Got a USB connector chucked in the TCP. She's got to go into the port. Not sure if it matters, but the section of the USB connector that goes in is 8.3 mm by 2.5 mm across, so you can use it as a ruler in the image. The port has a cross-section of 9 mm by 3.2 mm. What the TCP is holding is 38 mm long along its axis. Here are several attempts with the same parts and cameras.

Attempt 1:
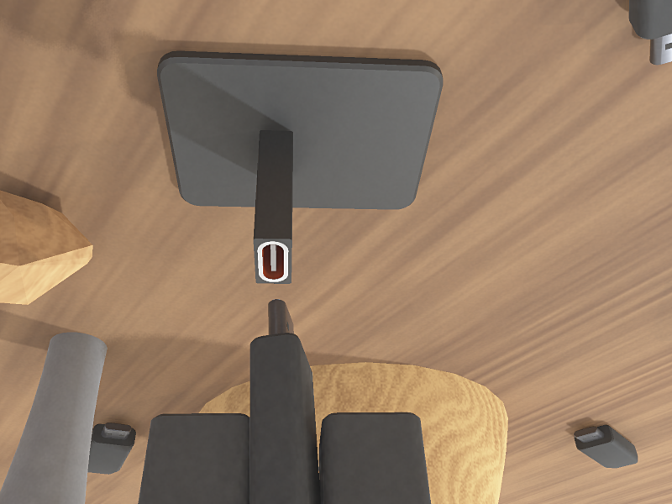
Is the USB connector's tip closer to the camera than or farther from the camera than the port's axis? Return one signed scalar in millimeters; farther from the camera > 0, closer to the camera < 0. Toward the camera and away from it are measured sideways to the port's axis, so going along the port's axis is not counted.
0.6

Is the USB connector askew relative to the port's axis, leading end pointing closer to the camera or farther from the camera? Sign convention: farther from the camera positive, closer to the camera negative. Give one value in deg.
0

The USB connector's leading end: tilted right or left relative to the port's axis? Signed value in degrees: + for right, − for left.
-3

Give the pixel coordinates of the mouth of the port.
(273, 262)

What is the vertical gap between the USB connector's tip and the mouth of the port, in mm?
8.7

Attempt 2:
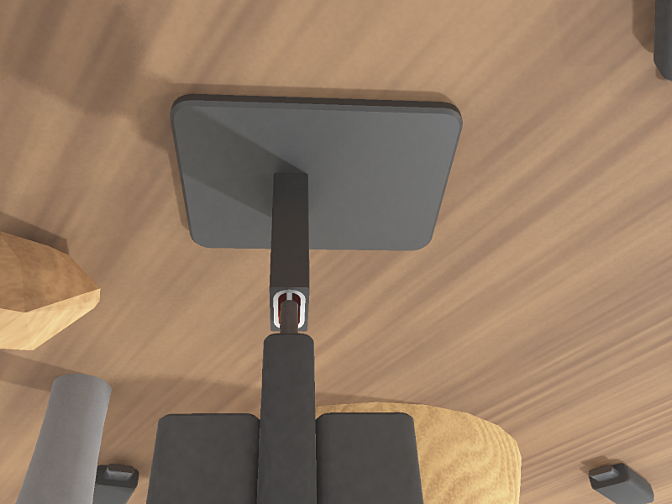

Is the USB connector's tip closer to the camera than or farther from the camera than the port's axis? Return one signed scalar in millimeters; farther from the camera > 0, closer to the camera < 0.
0.0

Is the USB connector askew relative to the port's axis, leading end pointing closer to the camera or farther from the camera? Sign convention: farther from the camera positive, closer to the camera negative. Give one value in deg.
0

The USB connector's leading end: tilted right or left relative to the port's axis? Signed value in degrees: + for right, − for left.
0

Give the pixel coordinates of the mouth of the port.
(289, 310)

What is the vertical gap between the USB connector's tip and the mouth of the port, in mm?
0.9

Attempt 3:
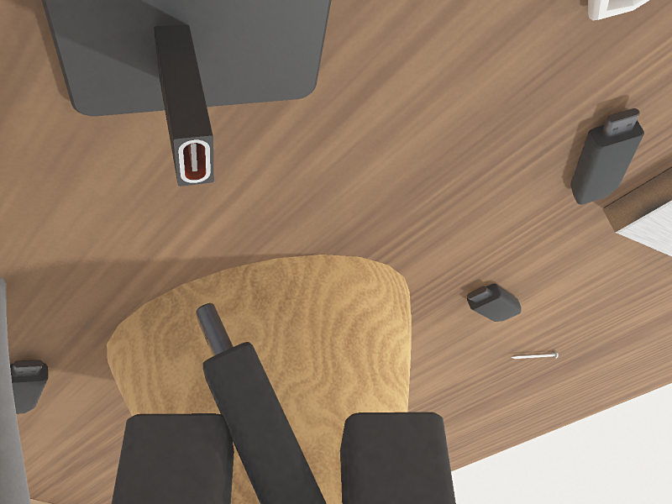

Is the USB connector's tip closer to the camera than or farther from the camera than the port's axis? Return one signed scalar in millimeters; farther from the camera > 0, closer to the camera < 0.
0.8

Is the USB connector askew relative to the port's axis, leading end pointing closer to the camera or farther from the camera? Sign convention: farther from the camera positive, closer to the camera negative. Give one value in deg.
-11

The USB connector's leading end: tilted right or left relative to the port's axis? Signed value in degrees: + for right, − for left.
-13

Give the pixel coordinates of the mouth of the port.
(194, 162)

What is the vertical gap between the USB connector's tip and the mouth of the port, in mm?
24.3

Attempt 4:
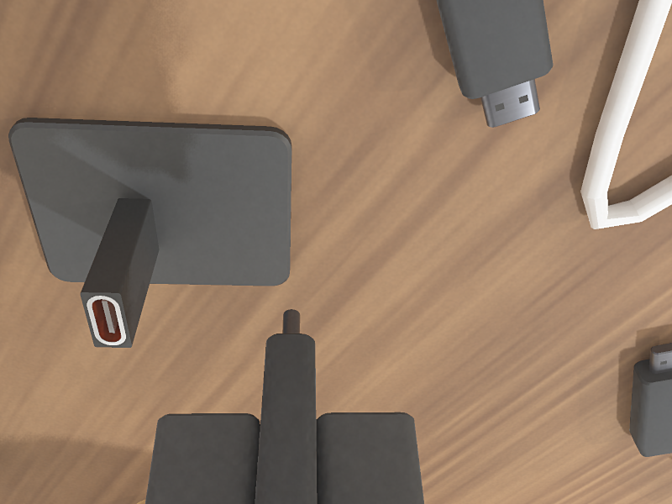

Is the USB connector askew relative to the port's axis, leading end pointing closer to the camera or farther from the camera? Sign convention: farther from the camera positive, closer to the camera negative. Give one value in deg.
0

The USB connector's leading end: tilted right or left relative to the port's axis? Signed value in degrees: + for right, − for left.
0

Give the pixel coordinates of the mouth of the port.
(107, 321)

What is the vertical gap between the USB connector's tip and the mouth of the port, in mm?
0.2

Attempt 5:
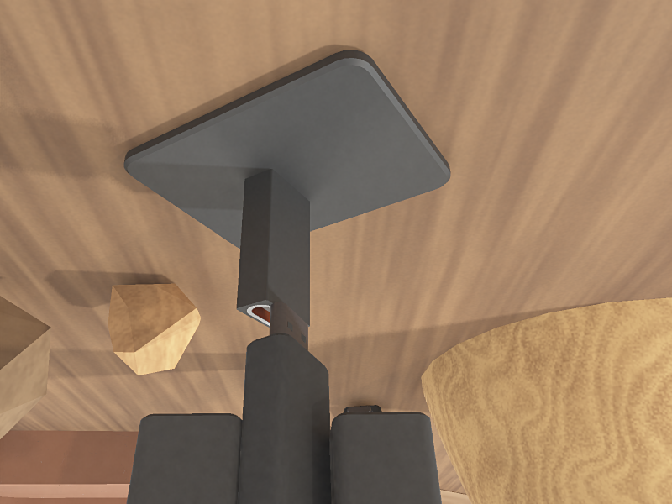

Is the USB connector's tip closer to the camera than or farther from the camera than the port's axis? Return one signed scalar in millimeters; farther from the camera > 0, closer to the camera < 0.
-2.6

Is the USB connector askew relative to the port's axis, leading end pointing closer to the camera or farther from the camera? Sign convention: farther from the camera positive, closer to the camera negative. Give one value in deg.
10

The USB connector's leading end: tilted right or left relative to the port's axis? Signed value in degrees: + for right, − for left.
0

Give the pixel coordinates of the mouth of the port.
(274, 317)

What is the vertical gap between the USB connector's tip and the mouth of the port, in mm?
0.7

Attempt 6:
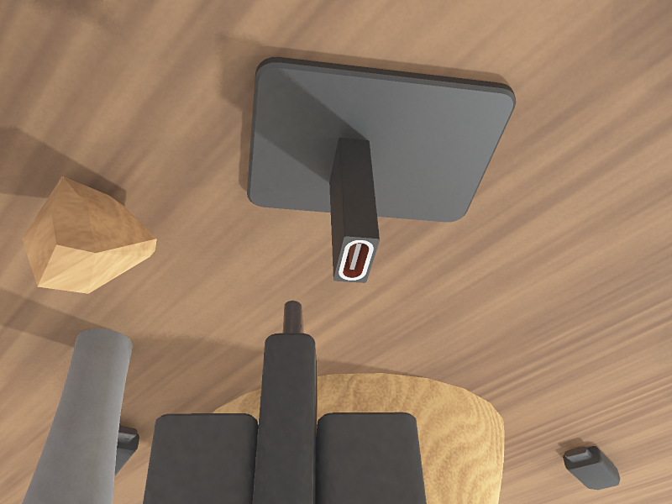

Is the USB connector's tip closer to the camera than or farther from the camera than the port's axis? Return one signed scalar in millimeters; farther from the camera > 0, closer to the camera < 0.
-2.3

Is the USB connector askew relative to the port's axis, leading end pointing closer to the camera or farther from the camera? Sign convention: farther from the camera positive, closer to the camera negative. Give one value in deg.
1

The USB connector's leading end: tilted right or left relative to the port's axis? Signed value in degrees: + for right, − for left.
2

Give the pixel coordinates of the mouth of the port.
(355, 260)

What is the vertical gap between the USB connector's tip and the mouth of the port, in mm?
11.8

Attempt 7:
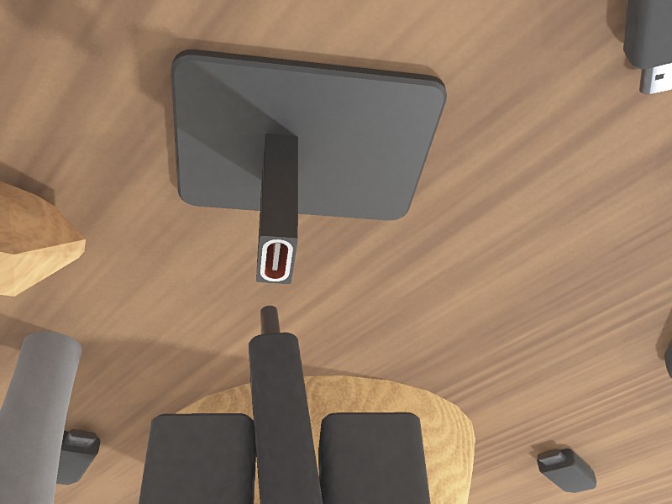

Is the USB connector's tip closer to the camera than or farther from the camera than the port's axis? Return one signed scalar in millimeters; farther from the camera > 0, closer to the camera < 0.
2.5

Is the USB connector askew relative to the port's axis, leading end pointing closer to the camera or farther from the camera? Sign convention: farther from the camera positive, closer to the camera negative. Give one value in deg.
7

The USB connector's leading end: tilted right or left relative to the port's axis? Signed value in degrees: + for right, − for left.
-7

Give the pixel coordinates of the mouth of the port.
(276, 261)

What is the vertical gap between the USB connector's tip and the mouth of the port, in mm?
9.8

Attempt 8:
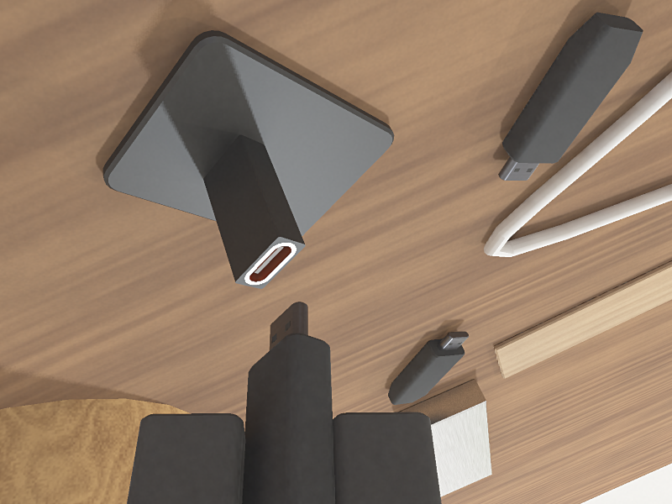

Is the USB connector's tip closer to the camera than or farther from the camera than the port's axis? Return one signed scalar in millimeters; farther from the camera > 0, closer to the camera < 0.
0.1

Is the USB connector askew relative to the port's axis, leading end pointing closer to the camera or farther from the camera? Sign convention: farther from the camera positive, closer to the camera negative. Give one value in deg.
5

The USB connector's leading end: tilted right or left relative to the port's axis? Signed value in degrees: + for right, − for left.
17

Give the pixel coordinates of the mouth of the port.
(270, 264)

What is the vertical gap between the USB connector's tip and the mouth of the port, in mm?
9.7
